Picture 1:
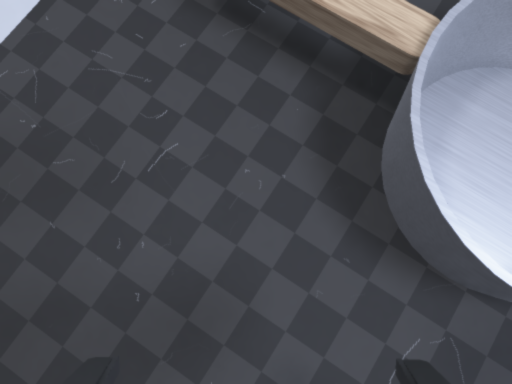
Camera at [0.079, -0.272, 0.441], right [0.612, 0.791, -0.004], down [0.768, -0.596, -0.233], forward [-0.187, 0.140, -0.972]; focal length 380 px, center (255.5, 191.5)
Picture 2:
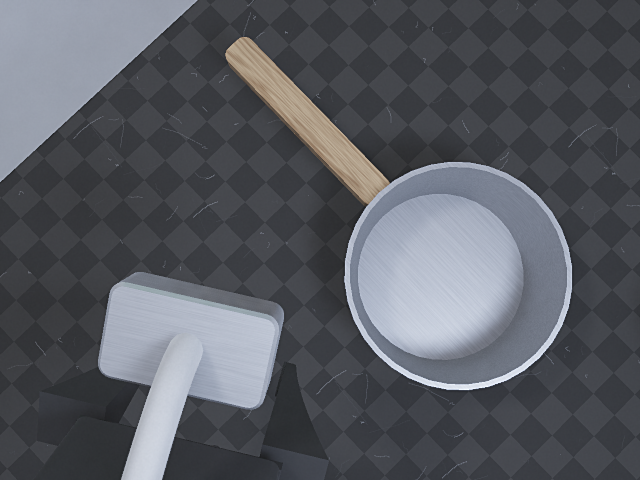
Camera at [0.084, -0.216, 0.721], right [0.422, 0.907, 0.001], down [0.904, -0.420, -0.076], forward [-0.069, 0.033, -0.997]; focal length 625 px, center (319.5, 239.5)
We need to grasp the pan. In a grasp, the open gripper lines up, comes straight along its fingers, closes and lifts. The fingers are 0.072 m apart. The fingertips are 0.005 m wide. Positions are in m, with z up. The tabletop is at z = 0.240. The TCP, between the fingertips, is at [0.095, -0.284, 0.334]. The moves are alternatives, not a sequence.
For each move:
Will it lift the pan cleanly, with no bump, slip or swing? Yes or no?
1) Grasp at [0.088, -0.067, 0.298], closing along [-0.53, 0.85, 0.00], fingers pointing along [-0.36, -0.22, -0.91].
No
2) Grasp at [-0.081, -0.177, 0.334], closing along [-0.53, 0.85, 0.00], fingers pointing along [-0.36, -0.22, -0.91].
No
